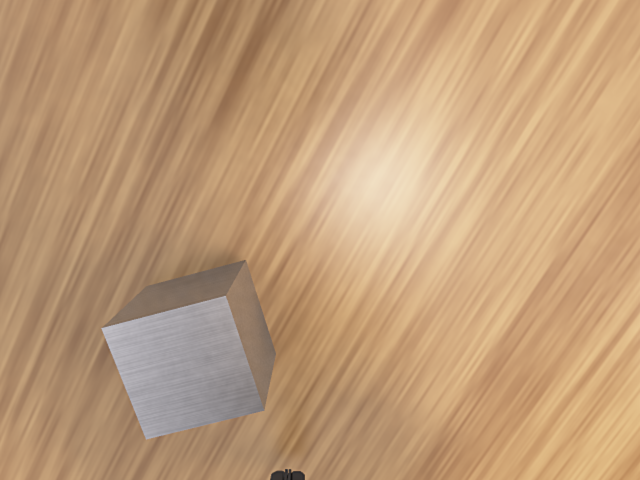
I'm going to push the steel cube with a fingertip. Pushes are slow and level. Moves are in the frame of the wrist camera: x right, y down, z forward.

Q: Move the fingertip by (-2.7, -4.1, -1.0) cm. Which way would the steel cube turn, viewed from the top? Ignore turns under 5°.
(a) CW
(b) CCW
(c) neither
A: a

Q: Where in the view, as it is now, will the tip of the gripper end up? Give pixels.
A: (188, 345)

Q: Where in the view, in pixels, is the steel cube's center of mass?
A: (199, 342)

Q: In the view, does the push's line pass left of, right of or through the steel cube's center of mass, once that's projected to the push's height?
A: Left of it

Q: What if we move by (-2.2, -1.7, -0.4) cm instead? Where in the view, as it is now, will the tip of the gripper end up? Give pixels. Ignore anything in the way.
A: (210, 424)

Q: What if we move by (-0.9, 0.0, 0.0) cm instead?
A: (259, 478)

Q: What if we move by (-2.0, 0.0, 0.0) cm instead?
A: (219, 478)

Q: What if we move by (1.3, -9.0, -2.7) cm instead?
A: (334, 158)
